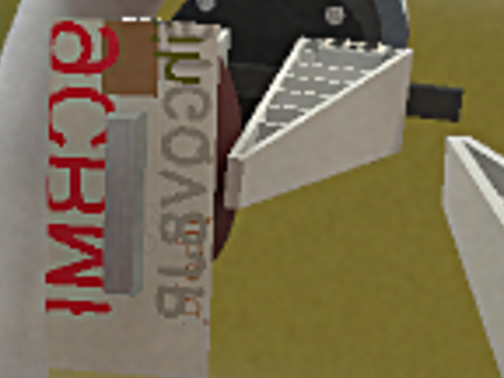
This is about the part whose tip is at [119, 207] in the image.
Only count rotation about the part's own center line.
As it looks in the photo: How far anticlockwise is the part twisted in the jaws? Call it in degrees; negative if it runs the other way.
4

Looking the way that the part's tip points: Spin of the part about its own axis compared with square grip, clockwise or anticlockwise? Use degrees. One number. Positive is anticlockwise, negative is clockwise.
-4

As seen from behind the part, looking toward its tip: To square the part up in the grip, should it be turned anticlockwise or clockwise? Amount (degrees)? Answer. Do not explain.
4° anticlockwise
